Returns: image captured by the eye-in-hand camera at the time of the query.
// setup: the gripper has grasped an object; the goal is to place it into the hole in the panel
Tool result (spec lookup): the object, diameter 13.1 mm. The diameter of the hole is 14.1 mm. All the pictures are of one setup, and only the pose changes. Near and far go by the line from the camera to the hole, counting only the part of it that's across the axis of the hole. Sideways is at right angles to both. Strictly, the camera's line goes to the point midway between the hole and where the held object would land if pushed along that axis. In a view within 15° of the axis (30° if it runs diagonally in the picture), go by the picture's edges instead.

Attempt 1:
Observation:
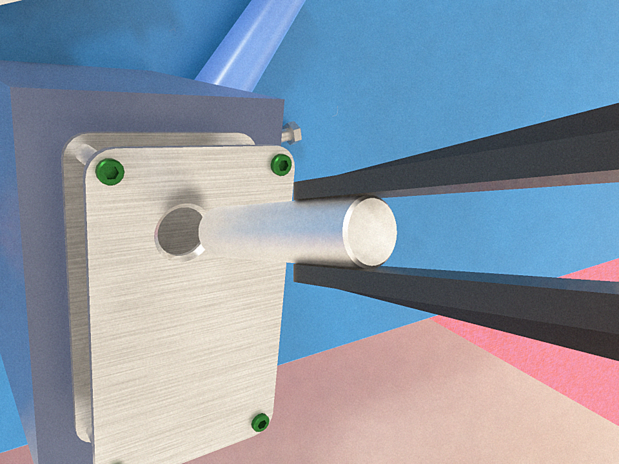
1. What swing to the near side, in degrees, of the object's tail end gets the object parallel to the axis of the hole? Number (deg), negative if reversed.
-10

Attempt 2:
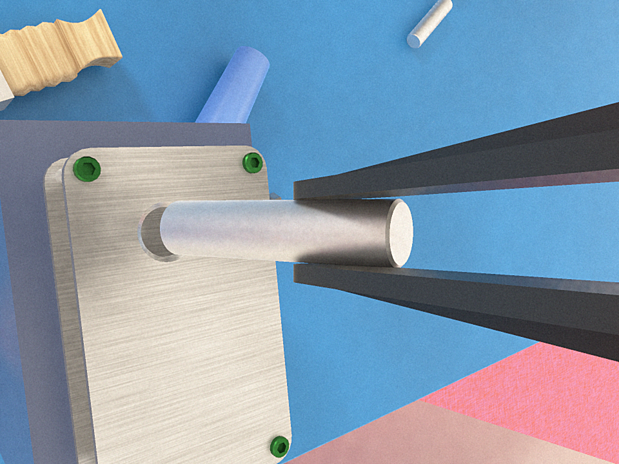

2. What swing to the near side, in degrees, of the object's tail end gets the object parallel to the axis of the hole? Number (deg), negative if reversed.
22

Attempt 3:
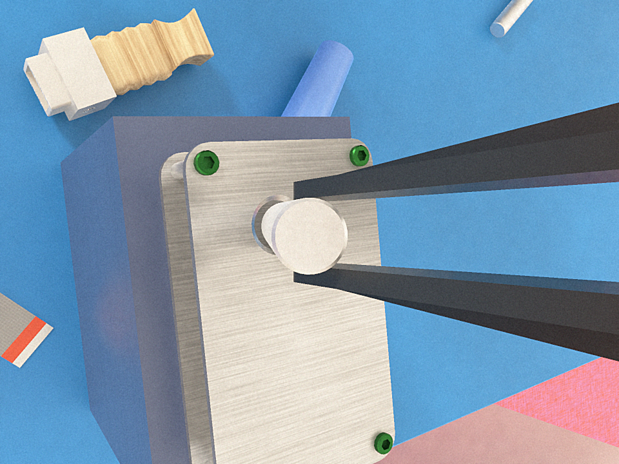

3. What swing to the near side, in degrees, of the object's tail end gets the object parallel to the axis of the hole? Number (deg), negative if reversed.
-24

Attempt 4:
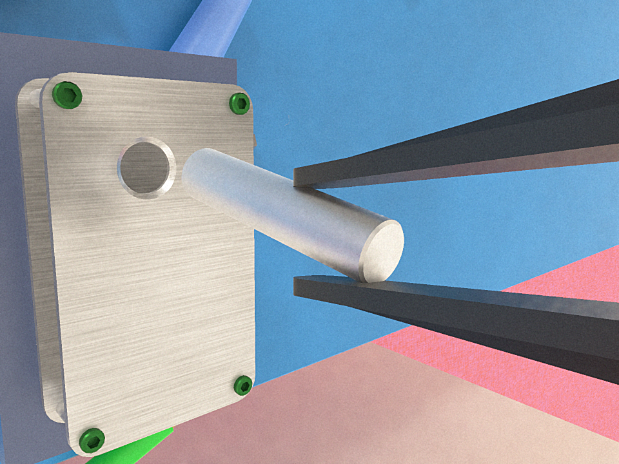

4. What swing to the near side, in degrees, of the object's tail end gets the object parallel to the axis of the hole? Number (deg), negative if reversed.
7

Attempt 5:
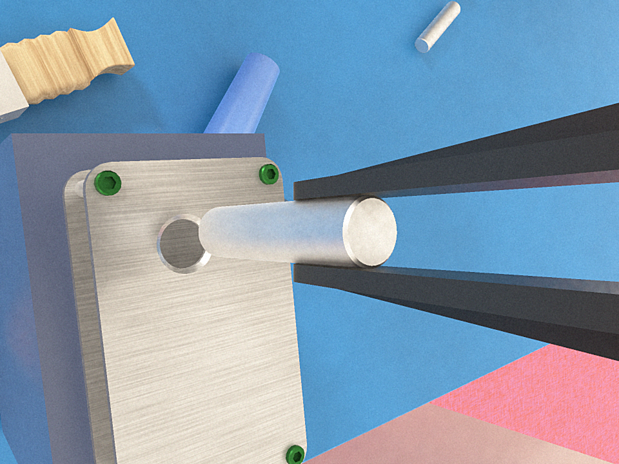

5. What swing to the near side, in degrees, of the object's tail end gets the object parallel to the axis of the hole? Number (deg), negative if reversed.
0

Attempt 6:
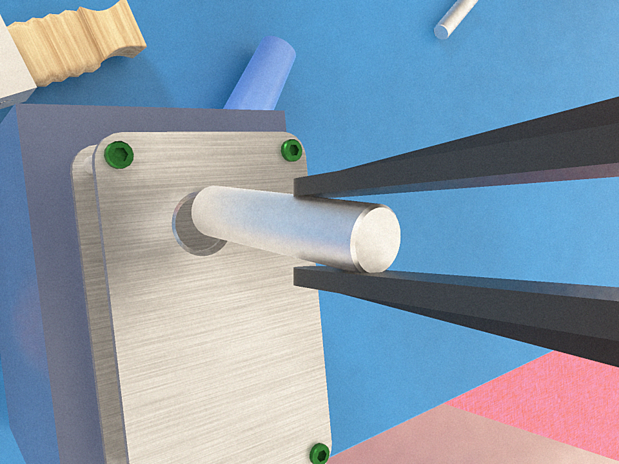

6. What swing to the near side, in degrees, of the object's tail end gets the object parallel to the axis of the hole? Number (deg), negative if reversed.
4

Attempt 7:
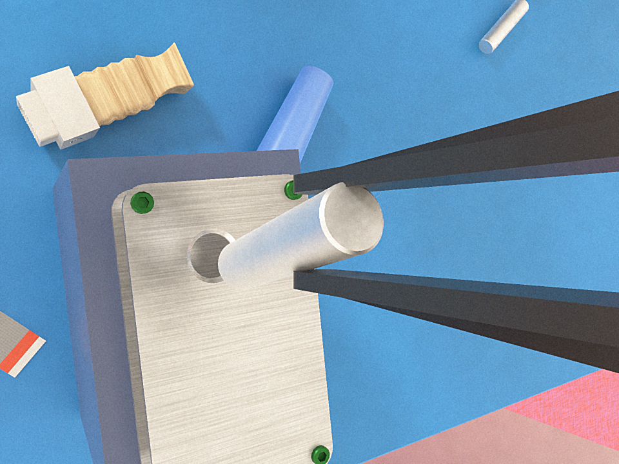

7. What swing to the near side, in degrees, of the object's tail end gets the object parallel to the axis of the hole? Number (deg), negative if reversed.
-2

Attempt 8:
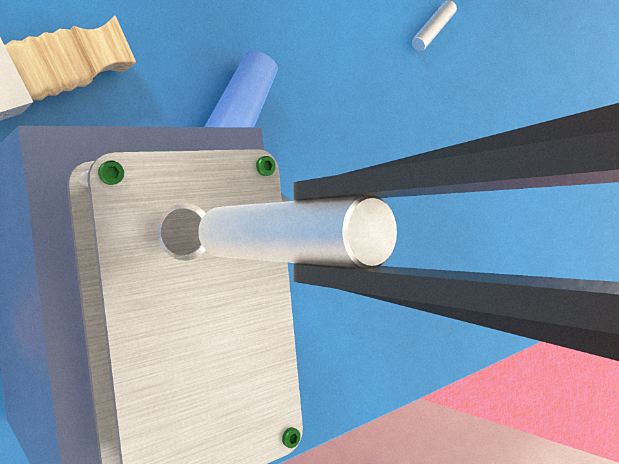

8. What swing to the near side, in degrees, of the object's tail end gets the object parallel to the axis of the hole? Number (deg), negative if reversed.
0
